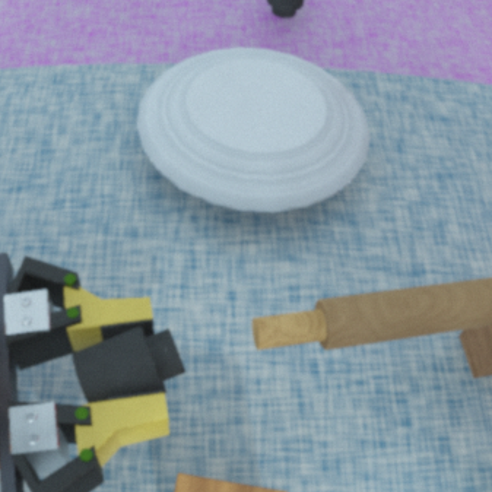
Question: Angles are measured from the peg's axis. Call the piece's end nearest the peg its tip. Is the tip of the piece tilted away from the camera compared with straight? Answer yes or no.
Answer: no

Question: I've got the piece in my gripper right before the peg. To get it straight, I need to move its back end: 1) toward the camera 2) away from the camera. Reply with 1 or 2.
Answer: 1

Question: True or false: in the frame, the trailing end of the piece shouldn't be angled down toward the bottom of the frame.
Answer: True

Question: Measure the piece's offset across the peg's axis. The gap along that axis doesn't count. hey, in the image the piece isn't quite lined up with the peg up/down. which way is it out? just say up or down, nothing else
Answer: down

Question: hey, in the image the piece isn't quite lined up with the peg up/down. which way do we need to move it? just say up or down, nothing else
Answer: up
